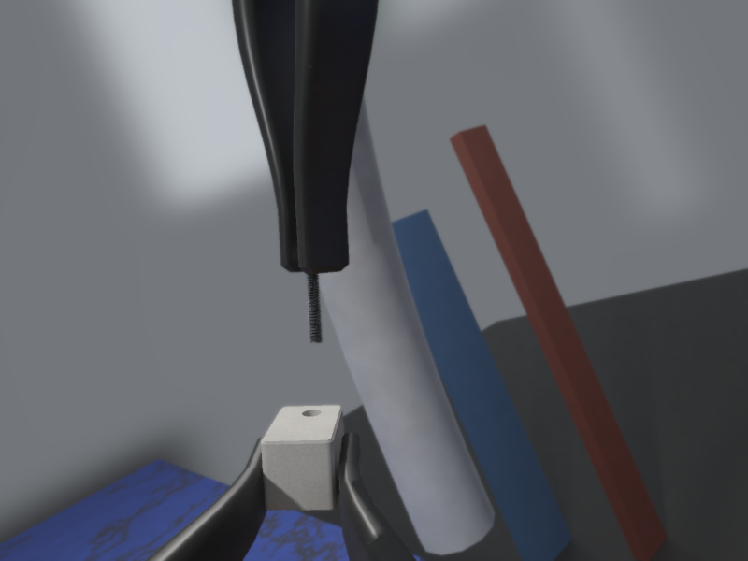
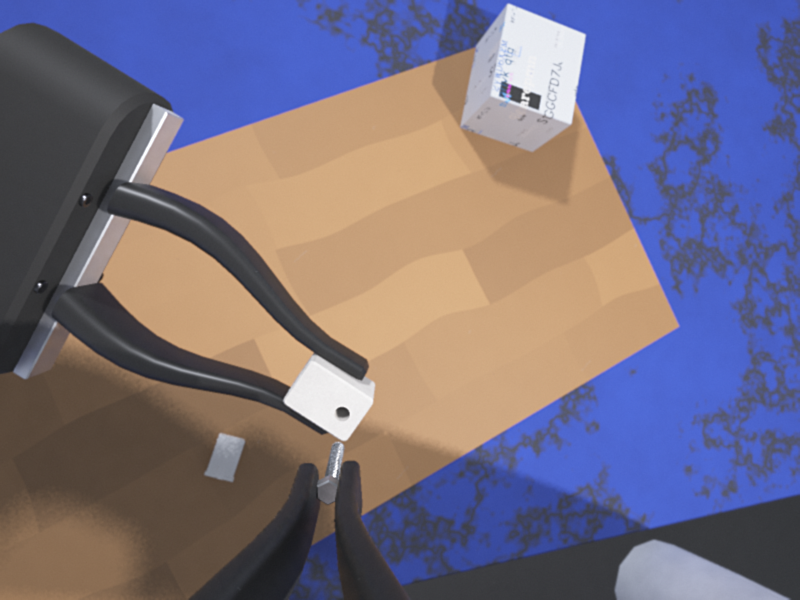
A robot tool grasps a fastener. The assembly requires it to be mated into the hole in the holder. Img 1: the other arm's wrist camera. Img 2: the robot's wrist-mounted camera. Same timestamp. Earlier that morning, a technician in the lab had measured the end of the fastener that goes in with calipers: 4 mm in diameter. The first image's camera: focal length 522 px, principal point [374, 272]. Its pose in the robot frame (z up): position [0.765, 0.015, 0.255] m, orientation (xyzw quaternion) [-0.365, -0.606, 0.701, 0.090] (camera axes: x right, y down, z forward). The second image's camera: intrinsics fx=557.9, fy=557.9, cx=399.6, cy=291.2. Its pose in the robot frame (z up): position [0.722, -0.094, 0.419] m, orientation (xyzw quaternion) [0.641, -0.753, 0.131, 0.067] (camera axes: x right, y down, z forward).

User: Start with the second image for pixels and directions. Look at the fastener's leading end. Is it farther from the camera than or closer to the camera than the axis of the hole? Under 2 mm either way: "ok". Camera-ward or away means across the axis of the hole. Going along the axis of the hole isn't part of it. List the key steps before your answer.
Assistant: The second image: tip at [338, 447], hole at [342, 414]
The first image: tip at [316, 342], hole at [311, 413]
Let g be the gap along the axis, d the offset away from the second image's camera, and s the offset to the right in the second image
s ≈ 1.4 mm
In the second image it looks 10.1 mm out along the axis: 0.38 g + 0.93 d - 0.01 s = 10.1
In the first image it looks 19.6 mm out along the axis: 0.94 g + 0.06 d + 0.34 s = 19.6
Solving: g = 20.2 mm, d = 2.6 mm
So: Farther
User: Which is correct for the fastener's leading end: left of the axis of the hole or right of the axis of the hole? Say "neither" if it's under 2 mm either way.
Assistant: neither
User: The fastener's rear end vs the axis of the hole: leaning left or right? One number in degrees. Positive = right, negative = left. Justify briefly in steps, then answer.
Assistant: Tip at [338, 447]
20 mm back along its center line: [331, 479]
If it were straight, that would be at [330, 479]
The difference has a component of 1.1 px right
At about 3.64 px/mm, that's 1.1 / 3.64 = 0.3 mm
Its rear end leans asin(0.3 / 20) = 1° that way, so its tip points left
So: 1
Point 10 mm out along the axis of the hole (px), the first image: [309, 379]
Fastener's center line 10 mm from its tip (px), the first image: [314, 308]
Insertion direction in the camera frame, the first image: [0.04, 0.99, 0.10]
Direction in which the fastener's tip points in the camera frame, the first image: [0.04, 1.00, 0.08]
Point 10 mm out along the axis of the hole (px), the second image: [339, 425]
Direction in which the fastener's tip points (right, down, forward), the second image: [-0.02, -0.17, 0.99]
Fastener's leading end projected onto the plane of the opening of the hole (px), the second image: [344, 422]
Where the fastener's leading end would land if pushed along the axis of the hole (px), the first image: [319, 410]
